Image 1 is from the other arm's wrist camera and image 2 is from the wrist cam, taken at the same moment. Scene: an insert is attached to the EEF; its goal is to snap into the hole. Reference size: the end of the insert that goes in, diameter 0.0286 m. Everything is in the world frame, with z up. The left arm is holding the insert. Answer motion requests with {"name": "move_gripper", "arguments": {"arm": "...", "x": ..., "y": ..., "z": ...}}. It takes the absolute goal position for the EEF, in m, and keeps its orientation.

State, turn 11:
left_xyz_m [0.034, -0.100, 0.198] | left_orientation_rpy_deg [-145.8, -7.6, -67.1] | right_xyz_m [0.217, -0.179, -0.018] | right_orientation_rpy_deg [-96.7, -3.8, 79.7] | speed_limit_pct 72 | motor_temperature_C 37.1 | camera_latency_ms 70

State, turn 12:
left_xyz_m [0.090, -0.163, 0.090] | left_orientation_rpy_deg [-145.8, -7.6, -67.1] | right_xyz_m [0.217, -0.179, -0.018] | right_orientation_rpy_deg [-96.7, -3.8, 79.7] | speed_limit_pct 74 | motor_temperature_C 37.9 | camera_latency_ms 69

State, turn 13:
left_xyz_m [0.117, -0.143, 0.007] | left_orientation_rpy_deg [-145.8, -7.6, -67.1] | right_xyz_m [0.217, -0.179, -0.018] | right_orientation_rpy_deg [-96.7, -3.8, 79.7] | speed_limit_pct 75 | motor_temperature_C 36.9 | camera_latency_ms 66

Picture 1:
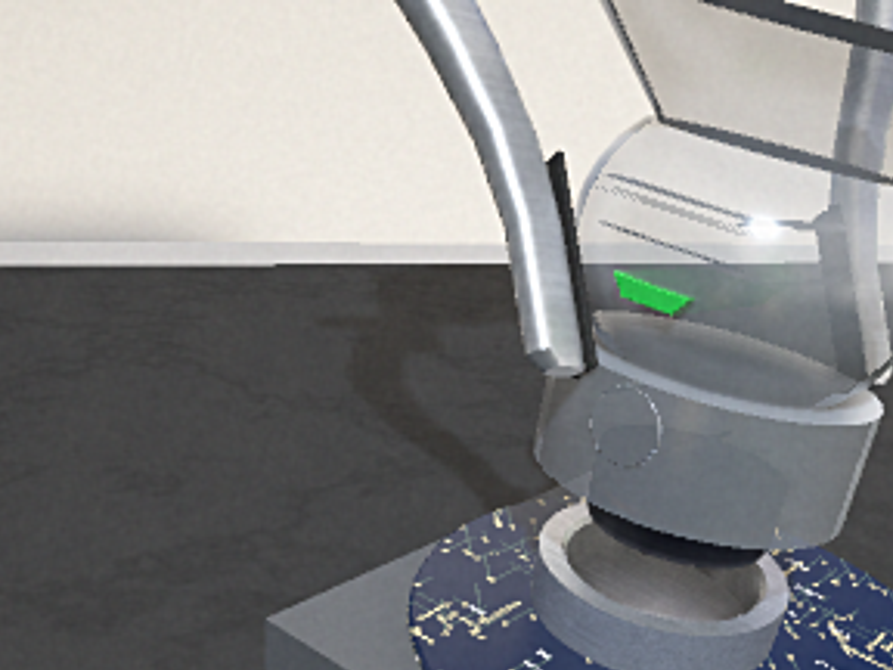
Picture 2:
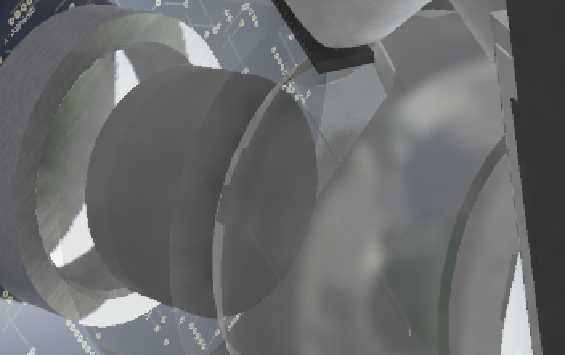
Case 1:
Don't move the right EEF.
{"name": "move_gripper", "arguments": {"arm": "right", "x": 0.217, "y": -0.179, "z": -0.018}}

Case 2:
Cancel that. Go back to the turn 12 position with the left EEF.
{"name": "move_gripper", "arguments": {"arm": "left", "x": 0.090, "y": -0.163, "z": 0.090}}
